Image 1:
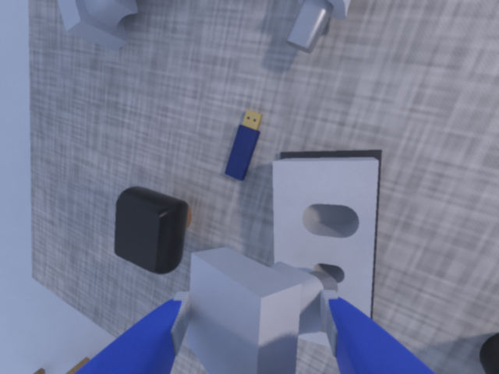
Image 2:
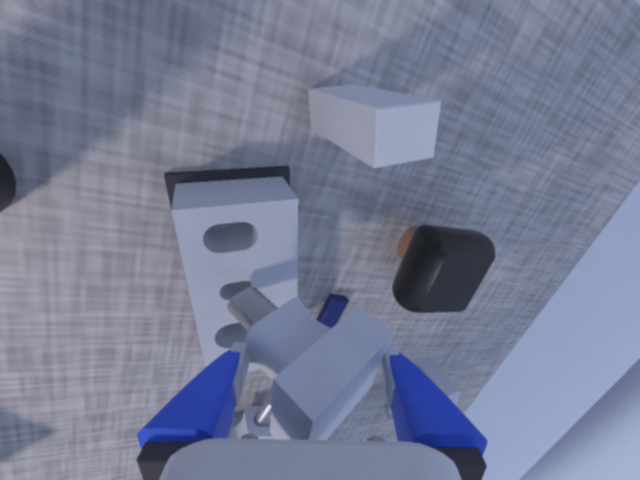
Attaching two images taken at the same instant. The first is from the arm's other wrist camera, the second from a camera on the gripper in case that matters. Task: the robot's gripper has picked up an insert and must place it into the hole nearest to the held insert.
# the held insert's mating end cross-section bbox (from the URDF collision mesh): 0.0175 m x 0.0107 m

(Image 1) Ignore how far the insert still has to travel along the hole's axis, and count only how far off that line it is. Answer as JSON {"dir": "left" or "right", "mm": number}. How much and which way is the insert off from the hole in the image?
{"dir": "left", "mm": 1.1}

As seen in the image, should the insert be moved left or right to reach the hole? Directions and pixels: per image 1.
Right

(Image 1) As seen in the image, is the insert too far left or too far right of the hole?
Too far left

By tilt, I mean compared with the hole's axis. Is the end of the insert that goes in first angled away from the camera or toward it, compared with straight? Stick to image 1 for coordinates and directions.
away

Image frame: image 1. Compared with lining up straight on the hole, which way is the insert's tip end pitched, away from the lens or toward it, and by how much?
Away from the lens, 5°

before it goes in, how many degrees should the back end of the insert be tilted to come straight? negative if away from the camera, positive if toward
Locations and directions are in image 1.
-5°

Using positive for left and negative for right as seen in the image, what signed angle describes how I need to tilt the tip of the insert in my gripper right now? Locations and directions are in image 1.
29°

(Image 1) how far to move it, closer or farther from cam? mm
closer, 1.6 mm

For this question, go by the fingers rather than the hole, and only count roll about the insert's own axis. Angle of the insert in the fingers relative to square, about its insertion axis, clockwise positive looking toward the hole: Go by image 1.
+8°
